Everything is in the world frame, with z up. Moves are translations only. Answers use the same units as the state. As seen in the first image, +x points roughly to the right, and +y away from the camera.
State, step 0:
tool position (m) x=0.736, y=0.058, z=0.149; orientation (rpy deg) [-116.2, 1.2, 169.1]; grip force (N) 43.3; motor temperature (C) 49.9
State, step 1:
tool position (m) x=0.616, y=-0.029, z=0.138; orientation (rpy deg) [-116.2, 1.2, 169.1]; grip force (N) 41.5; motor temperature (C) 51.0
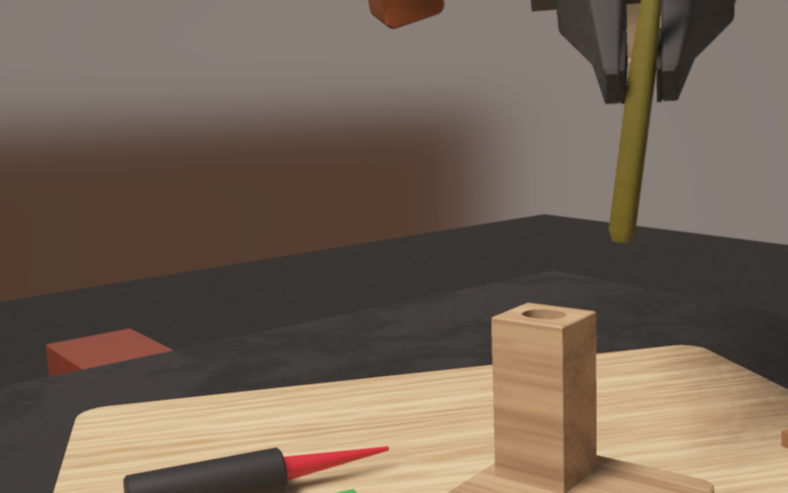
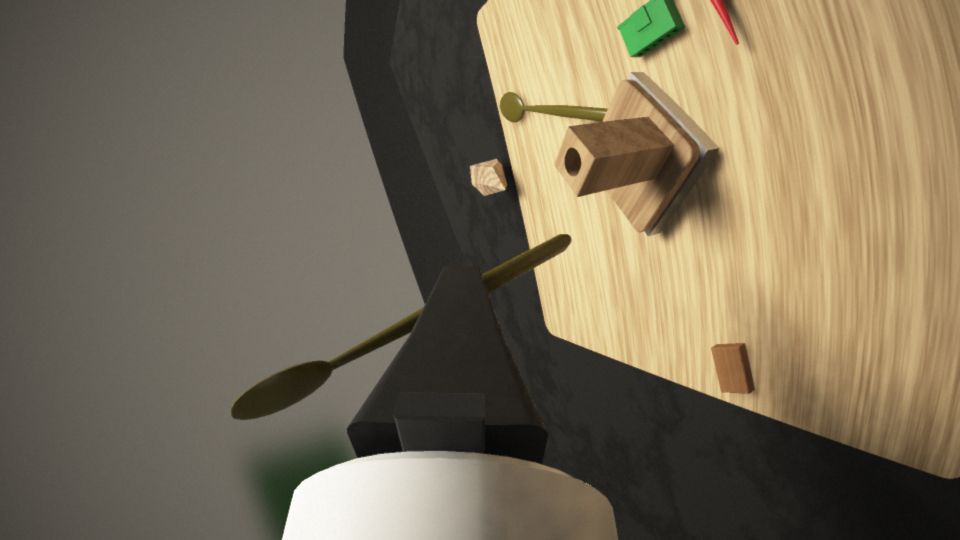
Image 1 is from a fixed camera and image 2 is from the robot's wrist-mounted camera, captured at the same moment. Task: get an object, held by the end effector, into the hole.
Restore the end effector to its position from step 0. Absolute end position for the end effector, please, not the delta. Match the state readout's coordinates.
x=0.736, y=0.058, z=0.149
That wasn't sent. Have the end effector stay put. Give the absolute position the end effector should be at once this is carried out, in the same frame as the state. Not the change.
x=0.616, y=-0.029, z=0.138
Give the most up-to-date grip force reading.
41.5 N
